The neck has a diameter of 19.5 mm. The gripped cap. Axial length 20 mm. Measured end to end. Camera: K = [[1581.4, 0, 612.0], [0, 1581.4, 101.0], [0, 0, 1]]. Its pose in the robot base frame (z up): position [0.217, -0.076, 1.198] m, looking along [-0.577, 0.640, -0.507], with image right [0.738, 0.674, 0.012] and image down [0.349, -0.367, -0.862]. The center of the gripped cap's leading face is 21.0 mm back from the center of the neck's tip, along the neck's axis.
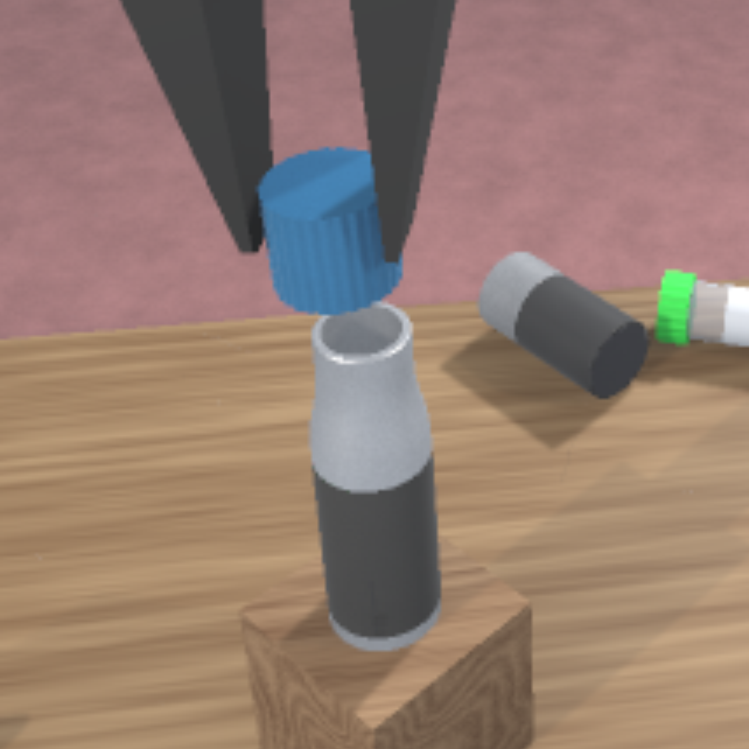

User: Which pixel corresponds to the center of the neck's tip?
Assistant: (361, 329)

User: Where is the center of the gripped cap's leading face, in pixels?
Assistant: (338, 275)

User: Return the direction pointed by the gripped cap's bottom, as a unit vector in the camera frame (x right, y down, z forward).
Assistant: [0.03, 0.86, 0.50]

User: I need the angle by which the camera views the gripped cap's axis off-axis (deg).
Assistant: 54 degrees

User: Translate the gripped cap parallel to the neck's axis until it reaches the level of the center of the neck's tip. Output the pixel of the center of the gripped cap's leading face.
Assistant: (347, 364)

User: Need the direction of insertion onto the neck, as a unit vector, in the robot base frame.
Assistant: [0.00, 0.00, -1.00]

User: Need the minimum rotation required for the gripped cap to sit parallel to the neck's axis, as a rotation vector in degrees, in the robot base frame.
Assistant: [-1, 2, 0]

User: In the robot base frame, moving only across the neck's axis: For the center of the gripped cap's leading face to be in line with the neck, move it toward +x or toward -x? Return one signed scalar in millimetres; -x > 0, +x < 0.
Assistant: 6.2

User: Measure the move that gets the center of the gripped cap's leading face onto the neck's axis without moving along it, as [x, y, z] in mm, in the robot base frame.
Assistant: [-6.2, 8.7, 0.0]

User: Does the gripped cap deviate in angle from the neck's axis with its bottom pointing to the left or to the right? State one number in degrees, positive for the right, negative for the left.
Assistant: 2

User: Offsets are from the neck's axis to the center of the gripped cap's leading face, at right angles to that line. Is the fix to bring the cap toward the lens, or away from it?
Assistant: Away from the lens, 10.1 mm.

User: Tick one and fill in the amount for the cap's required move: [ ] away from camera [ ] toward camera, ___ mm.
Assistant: Away from camera, 10.1 mm
